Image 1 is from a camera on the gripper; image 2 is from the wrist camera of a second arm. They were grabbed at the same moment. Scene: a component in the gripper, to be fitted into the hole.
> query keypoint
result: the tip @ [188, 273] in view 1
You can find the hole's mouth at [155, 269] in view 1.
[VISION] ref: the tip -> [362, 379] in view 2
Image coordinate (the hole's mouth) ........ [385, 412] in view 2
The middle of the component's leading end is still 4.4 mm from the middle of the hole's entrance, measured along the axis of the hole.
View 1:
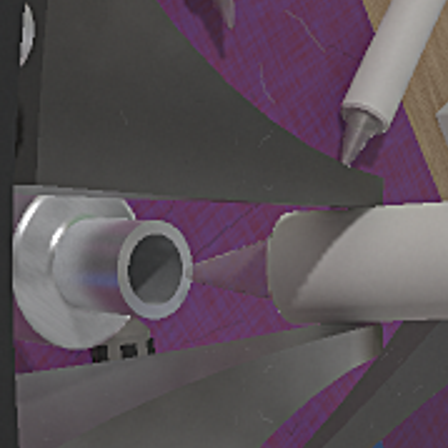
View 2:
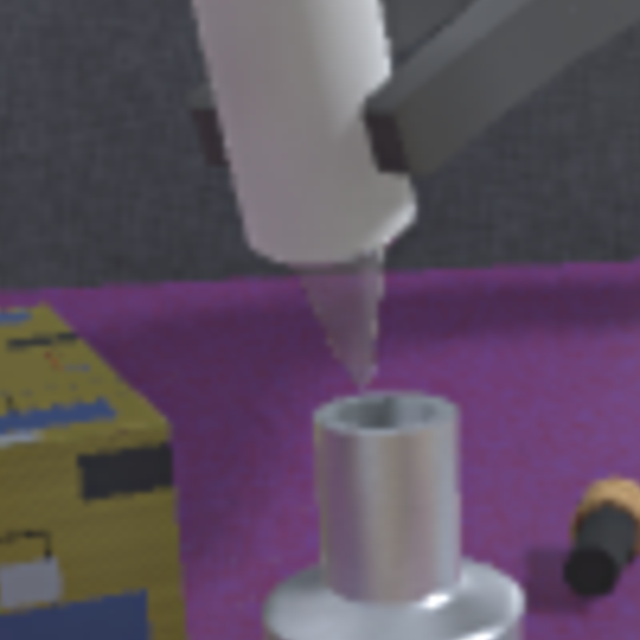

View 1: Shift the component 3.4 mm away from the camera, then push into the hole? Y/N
No. That move goes the wrong way. Tilt the component's tail end 6° down in the image and 18° towards the camera, pivoting on its tip. Move the component 3.4 mm towards the camera. Then push it straight in.

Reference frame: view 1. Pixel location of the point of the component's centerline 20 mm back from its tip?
[299, 268]

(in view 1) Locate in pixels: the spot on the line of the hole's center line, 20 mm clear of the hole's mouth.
[236, 275]

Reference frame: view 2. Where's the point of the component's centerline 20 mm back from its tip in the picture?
[328, 211]

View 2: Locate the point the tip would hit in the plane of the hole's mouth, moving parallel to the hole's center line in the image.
[364, 420]

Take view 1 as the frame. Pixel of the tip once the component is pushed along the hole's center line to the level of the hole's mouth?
[172, 272]
